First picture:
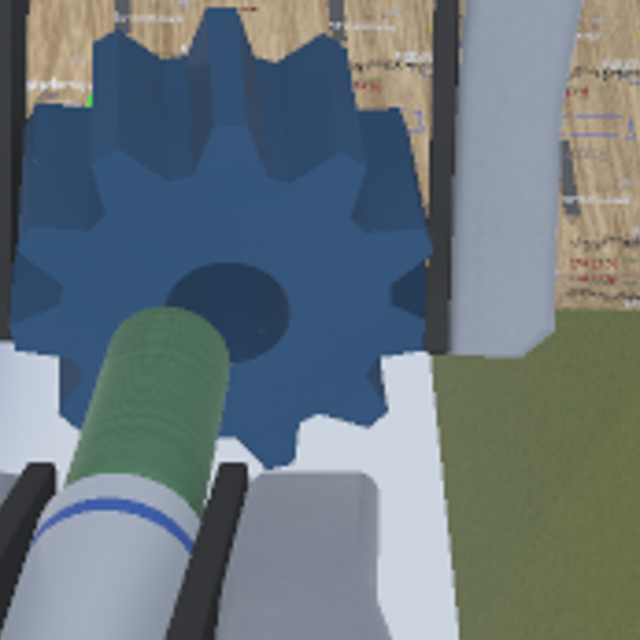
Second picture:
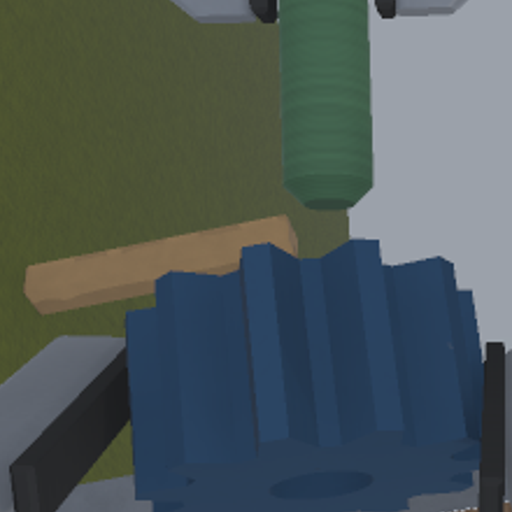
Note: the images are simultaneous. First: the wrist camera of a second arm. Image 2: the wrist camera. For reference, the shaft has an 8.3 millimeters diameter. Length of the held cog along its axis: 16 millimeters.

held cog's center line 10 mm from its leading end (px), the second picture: (314, 417)
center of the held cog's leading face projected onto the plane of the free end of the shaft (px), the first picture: (215, 373)
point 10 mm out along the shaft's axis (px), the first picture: (186, 292)
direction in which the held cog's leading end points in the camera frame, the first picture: [0.11, 0.70, -0.71]
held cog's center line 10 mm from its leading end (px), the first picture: (221, 234)
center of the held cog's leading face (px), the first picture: (227, 314)
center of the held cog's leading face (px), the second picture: (303, 315)
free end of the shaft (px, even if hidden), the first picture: (171, 351)
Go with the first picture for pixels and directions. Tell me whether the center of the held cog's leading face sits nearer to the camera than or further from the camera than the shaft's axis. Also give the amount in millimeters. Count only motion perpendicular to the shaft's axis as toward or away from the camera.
further, 0.8 mm
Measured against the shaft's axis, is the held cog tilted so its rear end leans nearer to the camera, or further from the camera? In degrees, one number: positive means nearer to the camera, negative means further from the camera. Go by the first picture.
11
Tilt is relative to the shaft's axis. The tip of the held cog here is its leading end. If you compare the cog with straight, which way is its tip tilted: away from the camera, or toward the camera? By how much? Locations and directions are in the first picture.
Away from the camera, 11 degrees
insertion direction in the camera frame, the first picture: [0.00, 0.52, -0.85]
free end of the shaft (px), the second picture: (329, 204)
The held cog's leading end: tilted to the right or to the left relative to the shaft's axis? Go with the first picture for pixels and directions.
right
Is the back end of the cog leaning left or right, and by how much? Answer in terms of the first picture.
Left, 10°
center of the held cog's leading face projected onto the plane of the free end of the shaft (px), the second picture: (300, 210)
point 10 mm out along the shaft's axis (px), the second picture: (332, 312)
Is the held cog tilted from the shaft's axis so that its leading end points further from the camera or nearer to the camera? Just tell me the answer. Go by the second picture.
further
